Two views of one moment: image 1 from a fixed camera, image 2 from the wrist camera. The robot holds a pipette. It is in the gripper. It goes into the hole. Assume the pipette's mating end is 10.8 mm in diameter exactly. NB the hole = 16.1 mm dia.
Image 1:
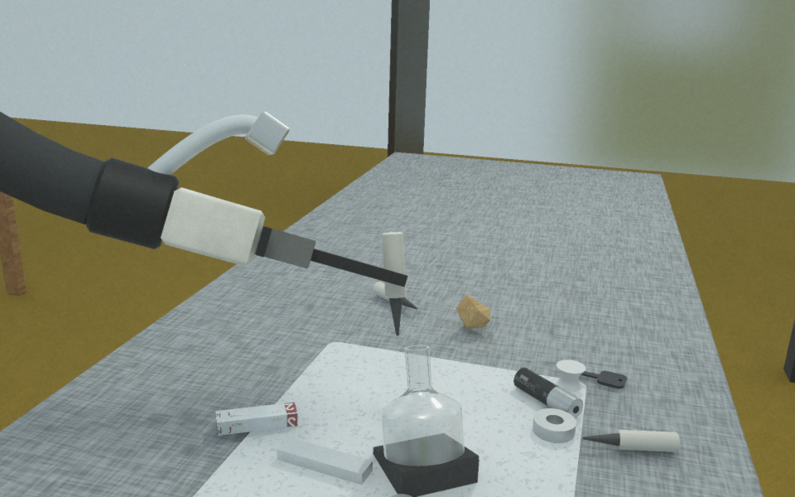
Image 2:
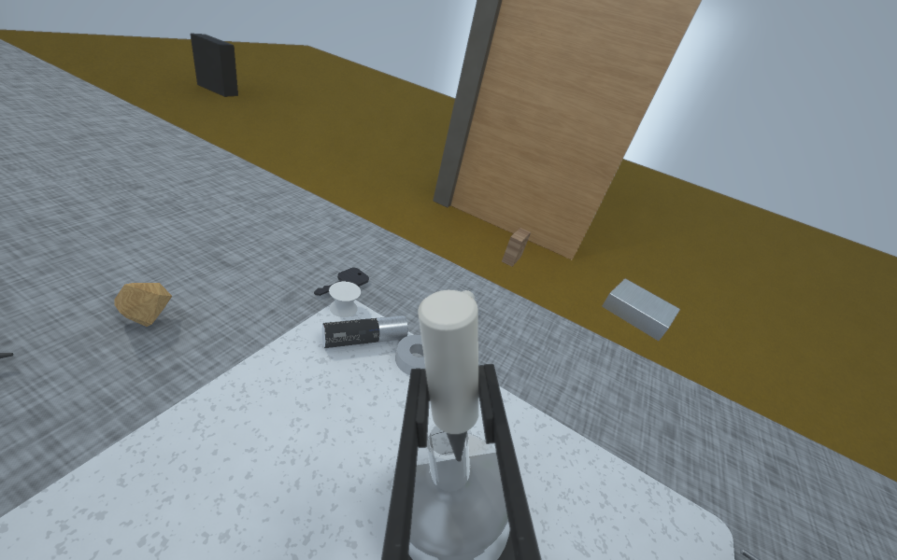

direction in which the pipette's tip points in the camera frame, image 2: [0.05, 0.80, 0.60]
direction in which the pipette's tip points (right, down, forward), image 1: [0.05, 1.00, 0.07]
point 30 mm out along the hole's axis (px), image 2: [442, 398]
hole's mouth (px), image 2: [446, 437]
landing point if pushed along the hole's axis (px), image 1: [398, 351]
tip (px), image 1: [397, 335]
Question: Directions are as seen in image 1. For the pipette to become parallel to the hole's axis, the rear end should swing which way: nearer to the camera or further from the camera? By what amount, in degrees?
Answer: 0°
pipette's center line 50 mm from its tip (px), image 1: [394, 271]
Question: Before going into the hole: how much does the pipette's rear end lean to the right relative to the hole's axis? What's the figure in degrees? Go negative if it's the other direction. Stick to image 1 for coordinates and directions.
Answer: 1
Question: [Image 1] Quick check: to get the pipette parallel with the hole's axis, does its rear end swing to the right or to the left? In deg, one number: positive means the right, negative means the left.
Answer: -1
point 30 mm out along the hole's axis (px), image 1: [414, 310]
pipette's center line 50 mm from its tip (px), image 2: [452, 377]
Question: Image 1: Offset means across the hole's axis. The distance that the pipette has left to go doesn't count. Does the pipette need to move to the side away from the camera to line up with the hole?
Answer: Yes
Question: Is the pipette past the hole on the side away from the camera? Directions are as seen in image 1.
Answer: No
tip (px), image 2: [458, 459]
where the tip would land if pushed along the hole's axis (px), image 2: [459, 474]
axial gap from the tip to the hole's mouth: 12.5 mm
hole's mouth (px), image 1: [416, 347]
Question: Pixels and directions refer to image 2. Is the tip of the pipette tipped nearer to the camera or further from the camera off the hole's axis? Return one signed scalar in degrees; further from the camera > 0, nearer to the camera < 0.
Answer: -1
